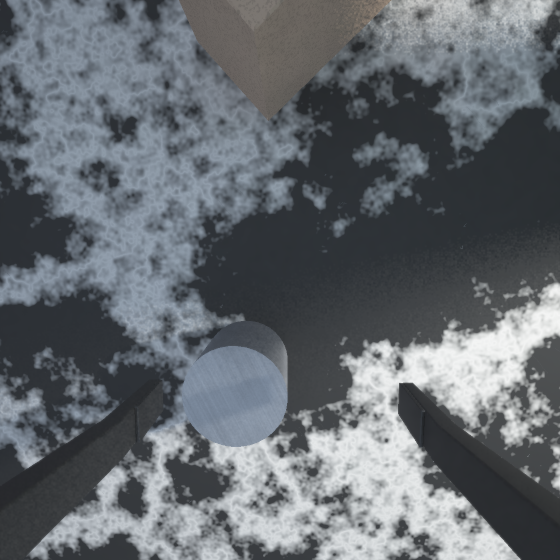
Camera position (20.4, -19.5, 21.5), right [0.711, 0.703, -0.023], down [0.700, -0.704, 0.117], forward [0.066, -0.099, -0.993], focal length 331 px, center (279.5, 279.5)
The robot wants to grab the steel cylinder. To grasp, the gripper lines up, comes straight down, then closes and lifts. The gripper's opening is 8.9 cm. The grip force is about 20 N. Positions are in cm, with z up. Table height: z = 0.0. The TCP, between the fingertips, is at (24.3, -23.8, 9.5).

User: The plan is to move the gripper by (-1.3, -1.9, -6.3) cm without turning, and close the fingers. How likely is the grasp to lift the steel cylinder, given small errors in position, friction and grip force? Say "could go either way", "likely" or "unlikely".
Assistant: could go either way
